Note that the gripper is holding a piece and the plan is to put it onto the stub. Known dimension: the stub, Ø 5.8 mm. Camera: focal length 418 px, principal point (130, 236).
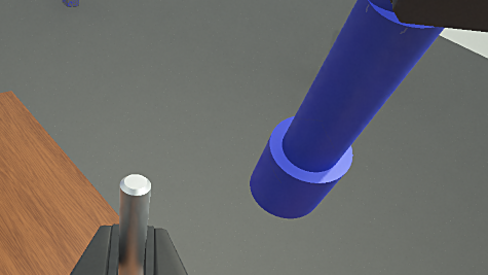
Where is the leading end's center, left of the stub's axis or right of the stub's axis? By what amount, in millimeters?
right, 24.8 mm

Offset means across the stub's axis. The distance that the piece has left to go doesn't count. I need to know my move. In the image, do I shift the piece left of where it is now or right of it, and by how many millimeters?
Left of it, 24.8 mm

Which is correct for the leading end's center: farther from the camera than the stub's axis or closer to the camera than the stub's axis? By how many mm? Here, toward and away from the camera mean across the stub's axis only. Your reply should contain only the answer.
closer, 1.3 mm

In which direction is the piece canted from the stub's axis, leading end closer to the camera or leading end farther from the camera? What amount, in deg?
farther, 18 degrees

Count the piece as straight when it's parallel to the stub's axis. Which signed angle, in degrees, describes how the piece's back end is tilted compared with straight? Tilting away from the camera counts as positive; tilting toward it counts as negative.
-18°
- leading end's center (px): (284, 188)
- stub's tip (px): (135, 181)
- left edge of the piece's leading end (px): (249, 180)
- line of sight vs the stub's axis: 50 degrees
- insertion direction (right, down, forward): [-0.03, 0.68, 0.74]
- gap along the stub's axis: 5.8 mm
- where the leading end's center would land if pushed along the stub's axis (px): (273, 214)
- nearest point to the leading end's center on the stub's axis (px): (137, 155)
